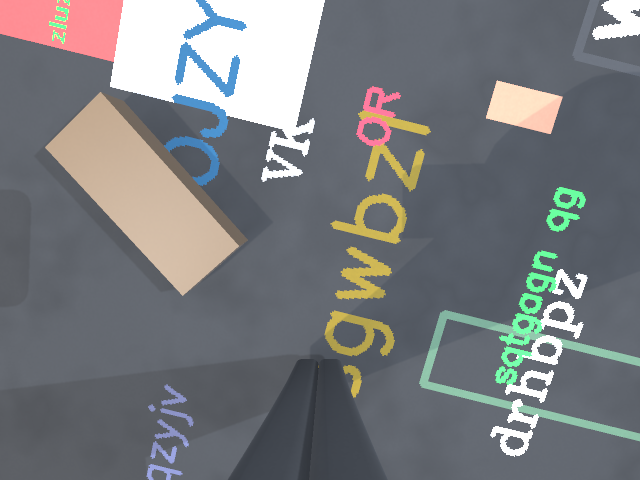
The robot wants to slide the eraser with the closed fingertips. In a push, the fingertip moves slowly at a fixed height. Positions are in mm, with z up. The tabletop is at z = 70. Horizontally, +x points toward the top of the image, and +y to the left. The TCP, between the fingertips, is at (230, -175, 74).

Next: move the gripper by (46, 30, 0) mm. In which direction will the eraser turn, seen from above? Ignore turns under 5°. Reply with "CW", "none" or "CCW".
CCW
